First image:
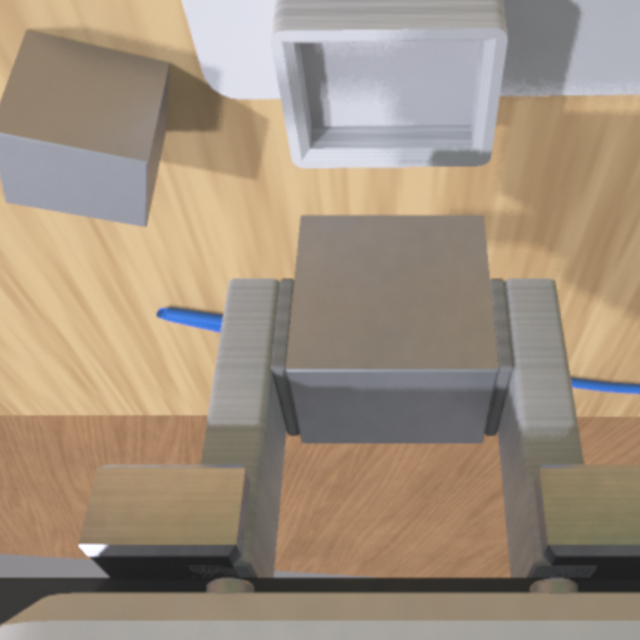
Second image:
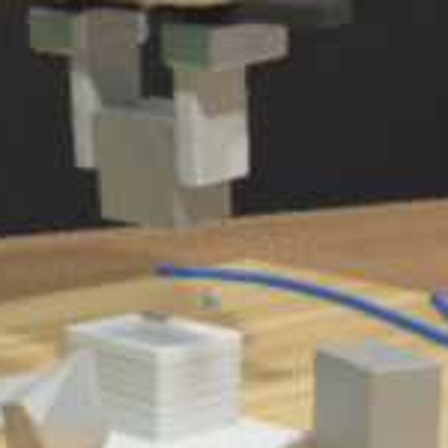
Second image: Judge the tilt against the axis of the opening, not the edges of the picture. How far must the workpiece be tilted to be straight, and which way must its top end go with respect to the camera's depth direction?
3.6 degrees, top end away from the camera
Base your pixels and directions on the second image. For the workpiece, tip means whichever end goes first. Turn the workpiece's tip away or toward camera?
toward
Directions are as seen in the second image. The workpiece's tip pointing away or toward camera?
away
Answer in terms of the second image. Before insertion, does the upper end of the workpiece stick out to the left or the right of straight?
left
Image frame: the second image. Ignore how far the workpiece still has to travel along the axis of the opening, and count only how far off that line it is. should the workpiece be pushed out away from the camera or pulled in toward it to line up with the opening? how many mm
pulled in toward the camera, 3.8 mm
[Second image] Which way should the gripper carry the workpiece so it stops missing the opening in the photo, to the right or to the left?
It should carry it to the left.
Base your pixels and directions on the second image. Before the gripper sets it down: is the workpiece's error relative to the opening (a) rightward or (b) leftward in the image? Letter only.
a
